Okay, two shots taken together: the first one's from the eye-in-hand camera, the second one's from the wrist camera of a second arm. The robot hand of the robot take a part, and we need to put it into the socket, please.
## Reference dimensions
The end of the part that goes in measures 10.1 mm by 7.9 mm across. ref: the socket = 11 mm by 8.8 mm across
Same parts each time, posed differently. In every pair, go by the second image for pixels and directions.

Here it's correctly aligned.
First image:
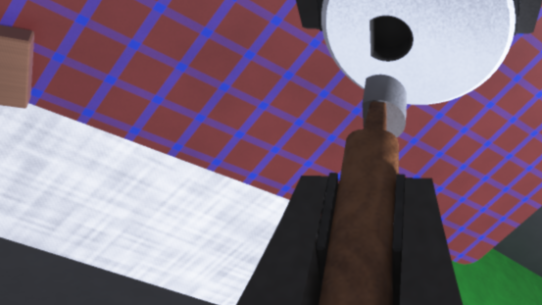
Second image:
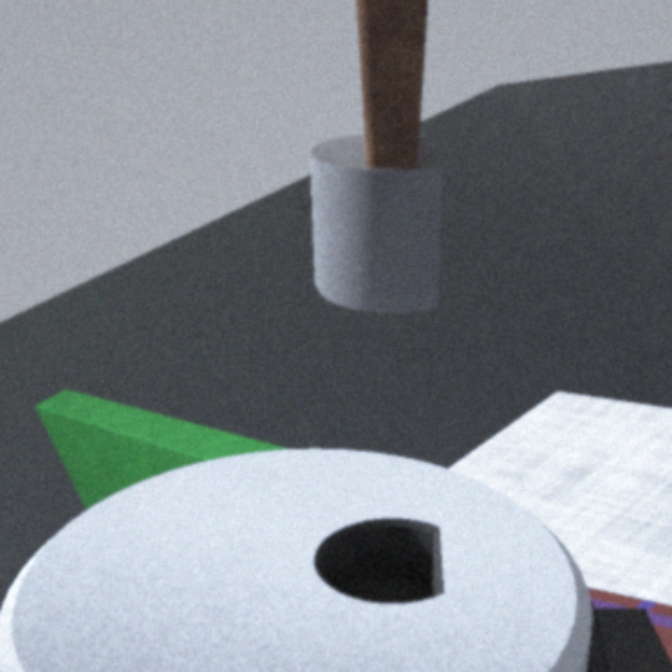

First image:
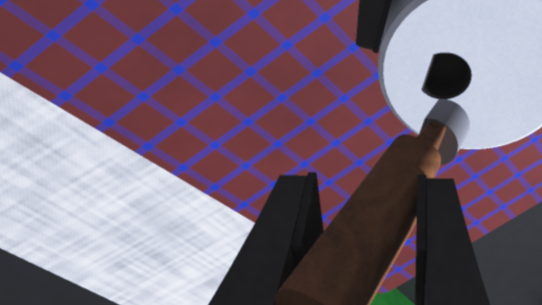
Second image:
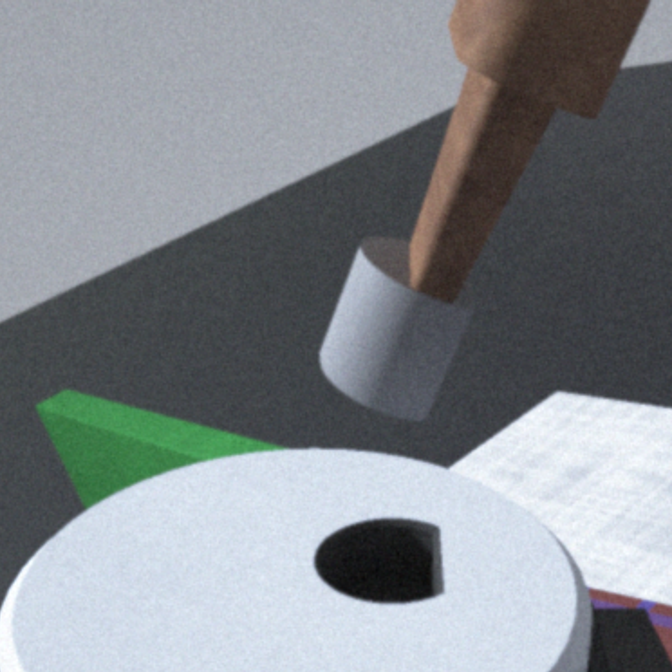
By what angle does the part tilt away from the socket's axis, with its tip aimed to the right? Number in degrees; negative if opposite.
-21
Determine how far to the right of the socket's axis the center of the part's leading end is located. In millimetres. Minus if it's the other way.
-0.5
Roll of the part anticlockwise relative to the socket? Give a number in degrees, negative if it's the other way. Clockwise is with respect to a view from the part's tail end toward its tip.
0
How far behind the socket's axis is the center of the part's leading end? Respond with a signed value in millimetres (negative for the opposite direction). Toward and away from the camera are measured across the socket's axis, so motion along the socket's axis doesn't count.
1.7
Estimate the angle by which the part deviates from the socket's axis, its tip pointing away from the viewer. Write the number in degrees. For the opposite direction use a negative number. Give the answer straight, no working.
1

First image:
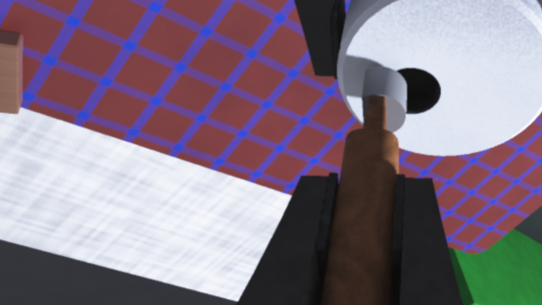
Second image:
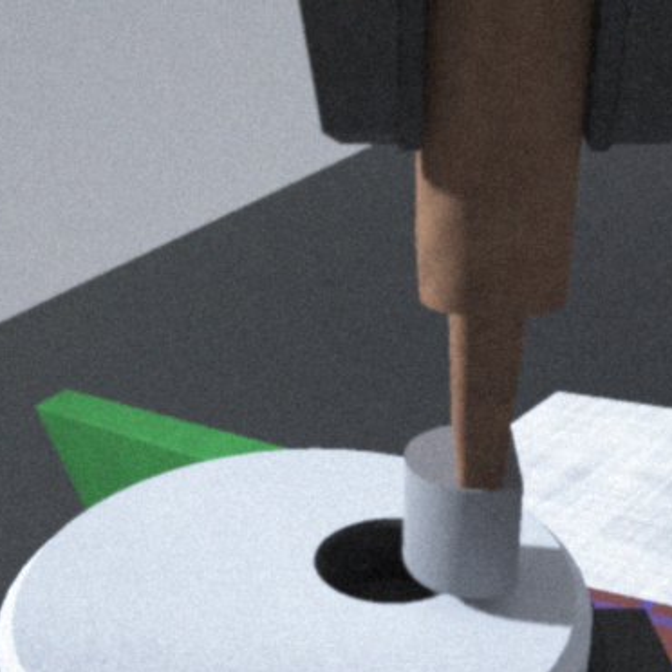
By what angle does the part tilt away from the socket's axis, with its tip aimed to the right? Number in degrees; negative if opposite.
0
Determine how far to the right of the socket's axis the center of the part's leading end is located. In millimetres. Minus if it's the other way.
5.9
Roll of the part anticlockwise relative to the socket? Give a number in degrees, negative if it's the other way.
0
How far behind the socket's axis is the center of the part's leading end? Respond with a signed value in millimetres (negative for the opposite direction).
-2.1
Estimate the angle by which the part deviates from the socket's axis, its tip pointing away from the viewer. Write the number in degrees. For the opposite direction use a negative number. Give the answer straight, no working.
0

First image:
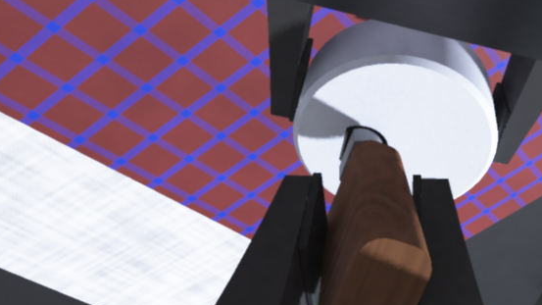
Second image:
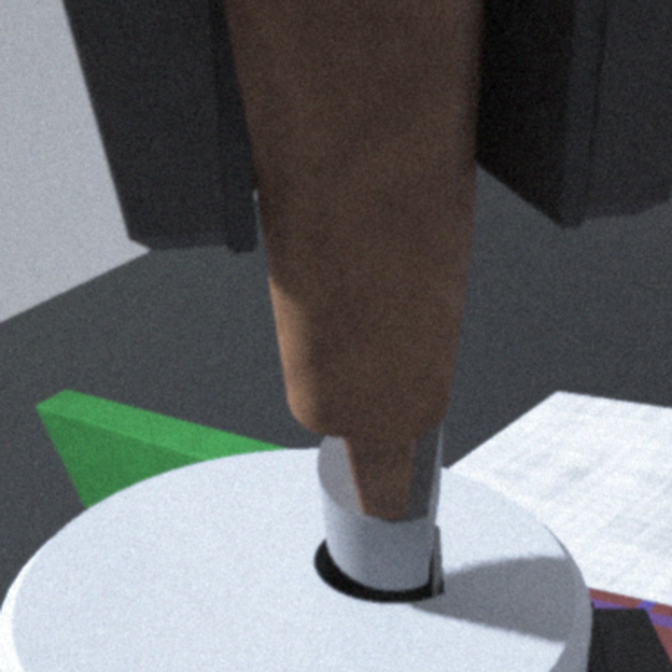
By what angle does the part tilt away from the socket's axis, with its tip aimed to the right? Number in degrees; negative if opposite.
1
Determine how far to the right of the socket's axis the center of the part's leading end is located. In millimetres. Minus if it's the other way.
0.2
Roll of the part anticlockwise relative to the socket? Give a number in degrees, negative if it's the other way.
-8
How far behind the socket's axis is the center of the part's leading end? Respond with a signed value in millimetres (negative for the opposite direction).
-1.7
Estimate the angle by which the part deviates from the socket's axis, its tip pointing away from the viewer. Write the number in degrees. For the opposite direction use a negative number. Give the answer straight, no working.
24

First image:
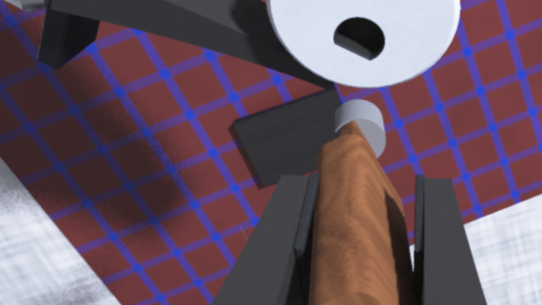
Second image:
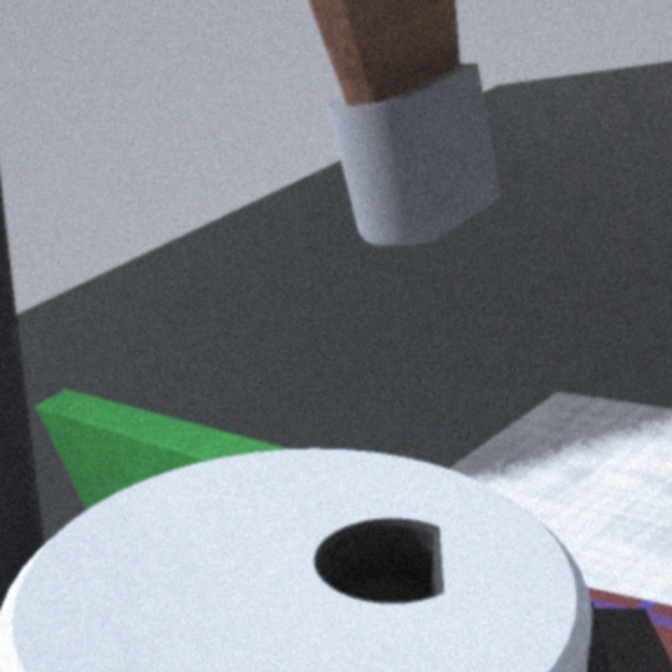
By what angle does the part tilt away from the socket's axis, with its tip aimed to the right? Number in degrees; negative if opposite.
13
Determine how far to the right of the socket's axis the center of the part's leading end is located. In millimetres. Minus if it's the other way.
2.7
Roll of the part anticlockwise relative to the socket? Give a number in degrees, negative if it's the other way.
-36
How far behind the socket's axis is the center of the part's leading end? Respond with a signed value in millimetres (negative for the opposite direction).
3.5
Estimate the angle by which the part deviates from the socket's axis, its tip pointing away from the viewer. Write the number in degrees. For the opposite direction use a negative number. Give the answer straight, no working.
-1
